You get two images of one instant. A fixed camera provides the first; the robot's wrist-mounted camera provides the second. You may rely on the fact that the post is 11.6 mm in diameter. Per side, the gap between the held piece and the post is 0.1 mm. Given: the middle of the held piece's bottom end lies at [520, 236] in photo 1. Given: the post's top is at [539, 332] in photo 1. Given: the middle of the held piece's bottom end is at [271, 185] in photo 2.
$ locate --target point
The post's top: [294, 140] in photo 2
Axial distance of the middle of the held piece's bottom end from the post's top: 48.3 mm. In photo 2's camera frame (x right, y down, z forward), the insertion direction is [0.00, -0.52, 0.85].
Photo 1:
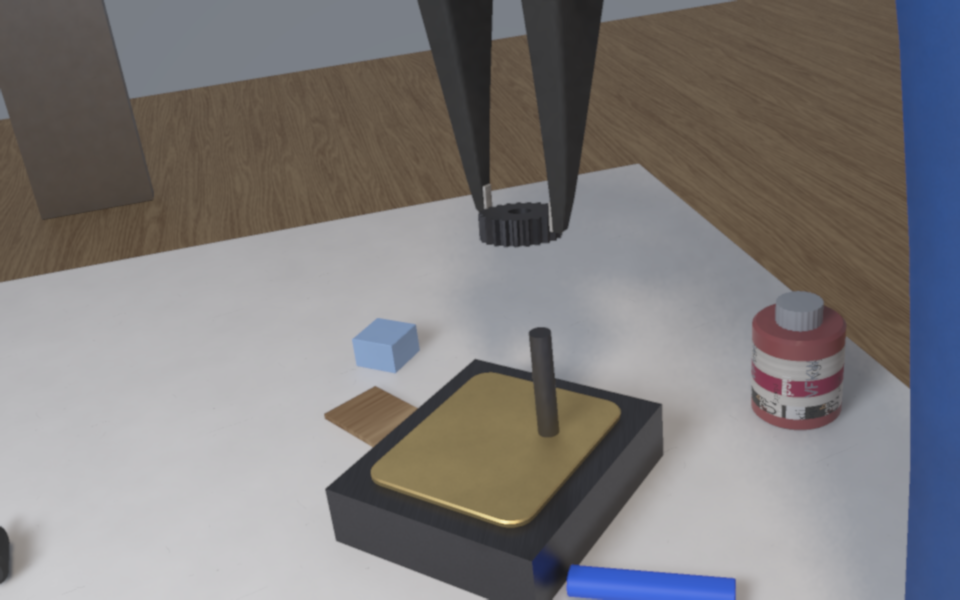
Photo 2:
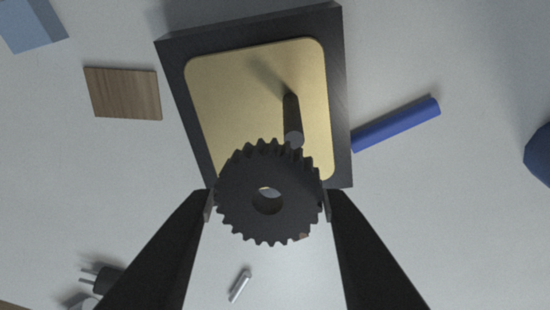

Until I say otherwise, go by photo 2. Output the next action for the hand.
Tilt the held piece's back end 4° right and 9° farther from the camera, pivoting on its leading end. Move the held piece 11 mm right and 6 mm farther from the camera. Then slide it straight on.
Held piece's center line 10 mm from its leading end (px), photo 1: [519, 217]
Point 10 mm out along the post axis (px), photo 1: [538, 315]
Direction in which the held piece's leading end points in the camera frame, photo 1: [0.06, 0.95, 0.30]
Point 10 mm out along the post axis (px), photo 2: [295, 149]
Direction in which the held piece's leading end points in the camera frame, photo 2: [0.08, -0.39, 0.92]
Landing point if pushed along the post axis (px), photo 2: [272, 131]
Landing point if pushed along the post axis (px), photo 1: [528, 322]
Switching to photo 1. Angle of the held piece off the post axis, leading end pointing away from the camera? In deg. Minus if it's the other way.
-10
